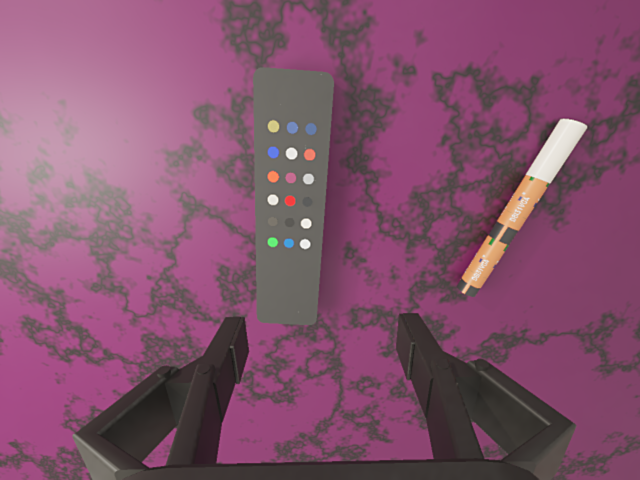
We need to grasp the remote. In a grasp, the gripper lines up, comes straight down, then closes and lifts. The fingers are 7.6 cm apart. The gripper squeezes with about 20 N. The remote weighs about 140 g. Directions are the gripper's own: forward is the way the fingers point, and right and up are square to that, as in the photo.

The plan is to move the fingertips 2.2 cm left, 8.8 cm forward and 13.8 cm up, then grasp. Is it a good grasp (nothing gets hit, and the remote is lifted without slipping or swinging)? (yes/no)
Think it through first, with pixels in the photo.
Open fingertips: [217, 55] and [341, 52]
Their height above the table: 1.3 cm
Way in: clear.
The fingers overlap it by 0.7 cm from their tips.
They only catch its edge, so the first finger pushes it aside.
Answer: no

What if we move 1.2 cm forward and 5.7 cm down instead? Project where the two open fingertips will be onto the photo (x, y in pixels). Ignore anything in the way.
[261, 396] and [385, 394]

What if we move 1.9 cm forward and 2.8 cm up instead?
[249, 267] and [392, 264]
